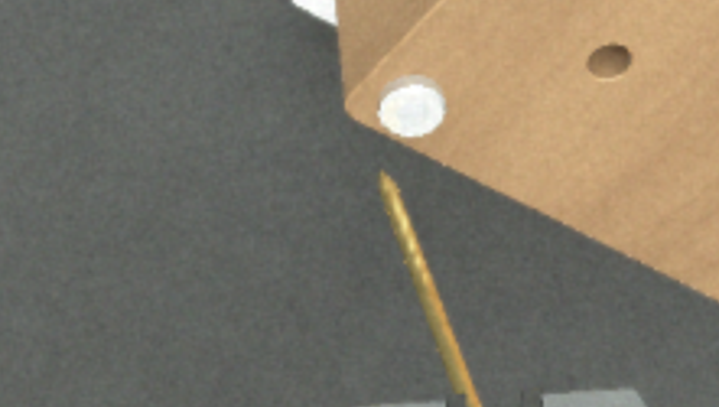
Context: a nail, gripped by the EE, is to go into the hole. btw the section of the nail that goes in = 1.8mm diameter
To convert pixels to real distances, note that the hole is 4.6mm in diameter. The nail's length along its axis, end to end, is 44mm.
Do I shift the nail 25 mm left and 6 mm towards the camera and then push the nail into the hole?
Not yet. That move goes the wrong way. Swing the nail's back end 10 degrees left and 3 degrees away from the camera, pivoting on its tip. Move the nail 25 mm right and 6 mm towards the camera. Then push it straight in.
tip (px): [381, 171]
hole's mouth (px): [609, 63]
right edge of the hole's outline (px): [632, 59]
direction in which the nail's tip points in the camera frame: [-0.31, -0.69, 0.66]
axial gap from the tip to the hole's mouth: 3 mm
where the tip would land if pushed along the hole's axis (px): [378, 150]
